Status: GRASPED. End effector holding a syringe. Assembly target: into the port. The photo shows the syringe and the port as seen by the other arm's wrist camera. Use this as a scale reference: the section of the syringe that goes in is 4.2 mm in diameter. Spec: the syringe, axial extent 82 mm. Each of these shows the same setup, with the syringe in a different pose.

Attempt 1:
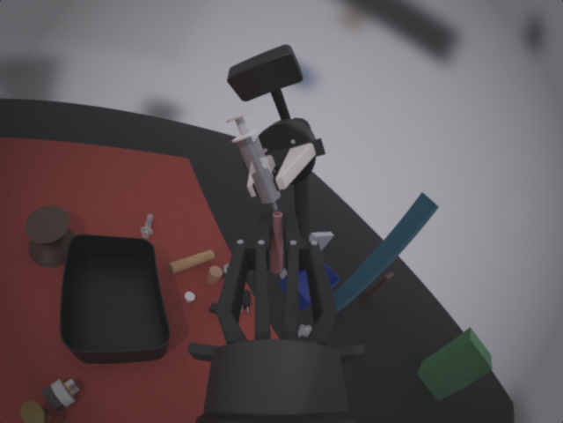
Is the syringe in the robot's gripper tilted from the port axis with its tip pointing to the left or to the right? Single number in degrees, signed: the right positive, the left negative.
21
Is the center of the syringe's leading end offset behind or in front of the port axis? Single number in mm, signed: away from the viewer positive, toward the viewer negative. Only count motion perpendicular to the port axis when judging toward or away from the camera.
1
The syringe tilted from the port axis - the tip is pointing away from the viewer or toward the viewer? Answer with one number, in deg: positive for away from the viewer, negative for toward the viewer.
-5
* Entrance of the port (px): x=277, y=213

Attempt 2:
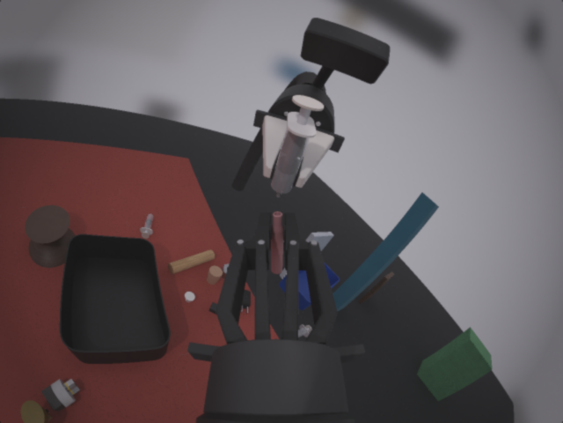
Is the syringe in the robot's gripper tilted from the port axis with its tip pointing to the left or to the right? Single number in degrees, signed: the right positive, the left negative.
-12
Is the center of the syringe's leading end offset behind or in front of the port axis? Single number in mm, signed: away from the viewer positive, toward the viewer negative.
2
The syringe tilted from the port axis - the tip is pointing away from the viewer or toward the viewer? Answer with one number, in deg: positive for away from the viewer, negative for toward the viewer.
16
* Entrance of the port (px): x=277, y=213
